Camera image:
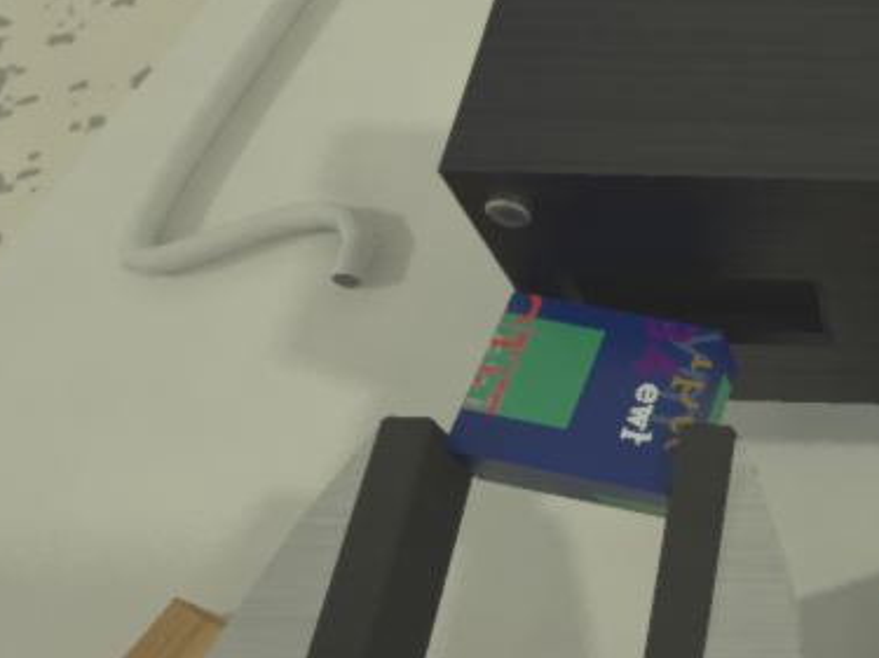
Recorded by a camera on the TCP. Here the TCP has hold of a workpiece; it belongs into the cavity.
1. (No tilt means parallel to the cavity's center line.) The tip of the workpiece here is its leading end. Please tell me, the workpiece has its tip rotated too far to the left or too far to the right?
Too far to the right.
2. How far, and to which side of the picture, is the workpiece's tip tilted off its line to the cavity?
9° to the right
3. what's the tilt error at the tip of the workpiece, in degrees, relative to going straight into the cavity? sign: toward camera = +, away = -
+6°
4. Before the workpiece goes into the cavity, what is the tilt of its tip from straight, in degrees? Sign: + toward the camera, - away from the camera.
+6°
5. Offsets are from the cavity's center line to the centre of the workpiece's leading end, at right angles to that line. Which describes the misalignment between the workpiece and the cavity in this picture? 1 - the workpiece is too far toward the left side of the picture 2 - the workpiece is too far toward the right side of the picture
1
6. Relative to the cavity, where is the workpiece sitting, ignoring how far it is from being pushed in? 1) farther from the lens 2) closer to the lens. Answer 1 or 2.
1
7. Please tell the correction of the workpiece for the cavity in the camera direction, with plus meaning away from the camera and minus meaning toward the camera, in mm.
-2.9 mm
